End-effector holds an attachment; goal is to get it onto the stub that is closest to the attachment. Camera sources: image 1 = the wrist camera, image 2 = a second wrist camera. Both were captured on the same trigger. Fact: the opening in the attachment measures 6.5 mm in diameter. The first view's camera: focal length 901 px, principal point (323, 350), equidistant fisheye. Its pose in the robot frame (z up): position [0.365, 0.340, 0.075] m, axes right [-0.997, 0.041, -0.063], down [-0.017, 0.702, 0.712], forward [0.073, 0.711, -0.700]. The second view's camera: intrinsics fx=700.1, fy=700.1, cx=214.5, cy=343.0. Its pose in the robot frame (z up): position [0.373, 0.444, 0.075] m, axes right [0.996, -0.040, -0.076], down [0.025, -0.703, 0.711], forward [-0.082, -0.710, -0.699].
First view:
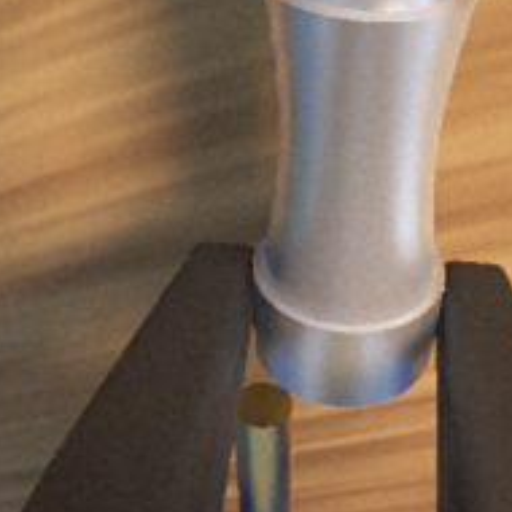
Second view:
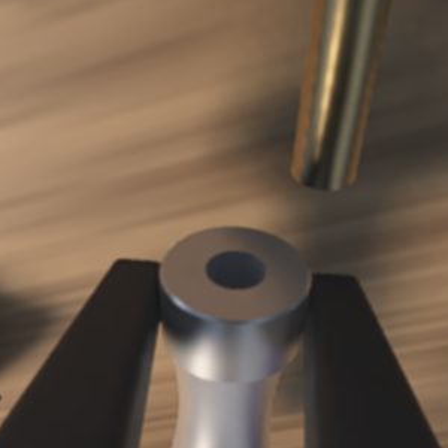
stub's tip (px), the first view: (262, 404)
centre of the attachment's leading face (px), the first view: (343, 341)
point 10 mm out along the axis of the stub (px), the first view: (261, 334)
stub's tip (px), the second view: (323, 172)
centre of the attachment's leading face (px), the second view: (235, 269)
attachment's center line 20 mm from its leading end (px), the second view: (226, 392)
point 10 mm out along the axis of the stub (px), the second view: (308, 255)
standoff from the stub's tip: 11.4 mm
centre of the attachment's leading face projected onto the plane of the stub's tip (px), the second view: (242, 176)
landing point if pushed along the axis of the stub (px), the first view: (337, 422)

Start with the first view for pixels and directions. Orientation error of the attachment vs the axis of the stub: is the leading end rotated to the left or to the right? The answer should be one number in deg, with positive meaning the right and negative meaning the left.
0.0

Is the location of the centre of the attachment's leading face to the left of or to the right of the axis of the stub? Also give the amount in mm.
right, 7.5 mm

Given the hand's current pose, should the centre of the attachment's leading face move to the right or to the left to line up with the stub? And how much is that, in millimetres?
left, 7.5 mm

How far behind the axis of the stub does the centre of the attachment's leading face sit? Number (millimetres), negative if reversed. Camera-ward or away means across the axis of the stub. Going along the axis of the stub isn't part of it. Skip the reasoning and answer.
-2.1

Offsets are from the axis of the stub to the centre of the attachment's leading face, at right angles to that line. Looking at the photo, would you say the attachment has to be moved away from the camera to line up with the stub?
Yes

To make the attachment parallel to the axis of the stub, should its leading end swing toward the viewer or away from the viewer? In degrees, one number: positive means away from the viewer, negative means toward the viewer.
0.0
